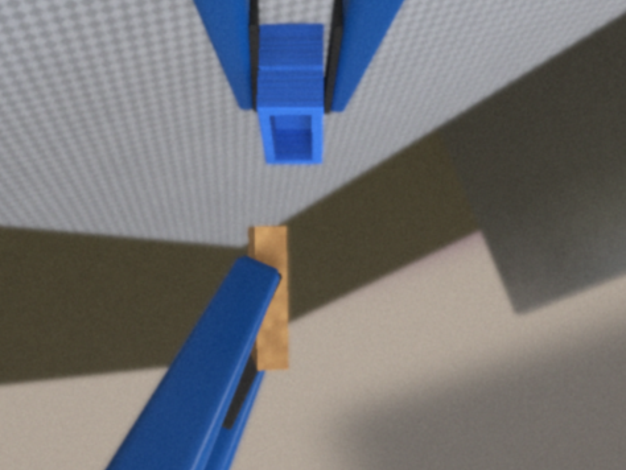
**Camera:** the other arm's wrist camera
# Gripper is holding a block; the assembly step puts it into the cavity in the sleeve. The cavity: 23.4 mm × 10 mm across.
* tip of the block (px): (265, 226)
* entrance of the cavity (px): (292, 139)
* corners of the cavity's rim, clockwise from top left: (269, 115), (311, 114), (312, 160), (275, 160)
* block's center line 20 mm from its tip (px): (267, 310)
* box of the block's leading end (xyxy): [247, 225, 286, 226]
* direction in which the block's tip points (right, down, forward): [-0.02, -1.00, -0.08]
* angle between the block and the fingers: 32°
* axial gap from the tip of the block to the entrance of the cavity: 2.46 cm
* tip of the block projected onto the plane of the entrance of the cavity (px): (268, 132)
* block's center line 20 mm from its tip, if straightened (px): (263, 308)
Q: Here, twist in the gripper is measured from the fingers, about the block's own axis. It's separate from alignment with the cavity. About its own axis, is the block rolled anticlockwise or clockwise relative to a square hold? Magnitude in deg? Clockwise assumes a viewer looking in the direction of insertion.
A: 10° clockwise
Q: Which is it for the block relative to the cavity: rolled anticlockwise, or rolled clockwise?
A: clockwise
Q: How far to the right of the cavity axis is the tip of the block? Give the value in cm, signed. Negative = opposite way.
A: -0.58
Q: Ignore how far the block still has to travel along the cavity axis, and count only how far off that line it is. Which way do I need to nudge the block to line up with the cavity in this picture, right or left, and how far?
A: Right, 5.8 mm
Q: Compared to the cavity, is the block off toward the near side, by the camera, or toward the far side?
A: Toward the near side, 3.3 mm.
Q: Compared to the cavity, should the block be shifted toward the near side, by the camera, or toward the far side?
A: Toward the far side, 3.3 mm.
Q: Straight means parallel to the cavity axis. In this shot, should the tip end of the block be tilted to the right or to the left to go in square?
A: It should be tilted to the right.
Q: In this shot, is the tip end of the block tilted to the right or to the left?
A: It's tilted to the left.
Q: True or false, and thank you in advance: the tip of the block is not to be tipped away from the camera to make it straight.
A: False
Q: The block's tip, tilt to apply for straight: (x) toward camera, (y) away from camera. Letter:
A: y
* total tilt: 21°
